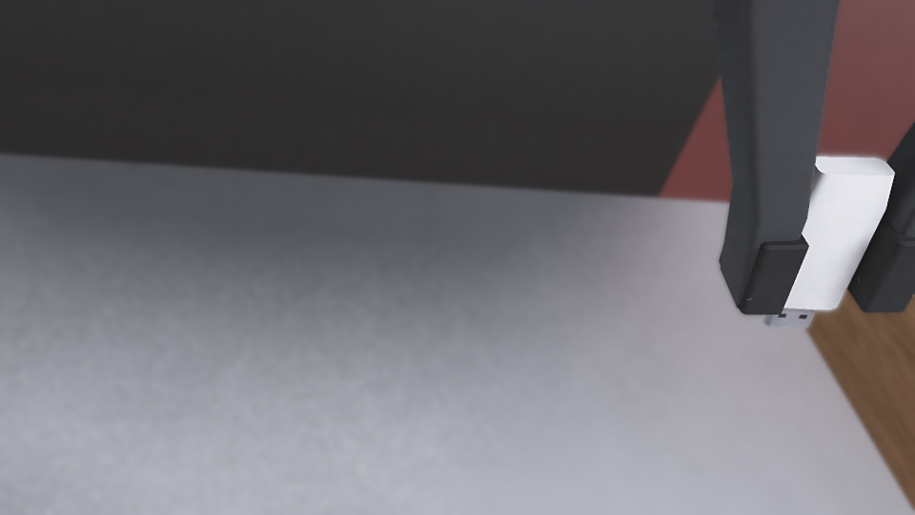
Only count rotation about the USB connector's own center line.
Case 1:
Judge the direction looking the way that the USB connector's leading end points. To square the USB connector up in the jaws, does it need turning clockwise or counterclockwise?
counterclockwise
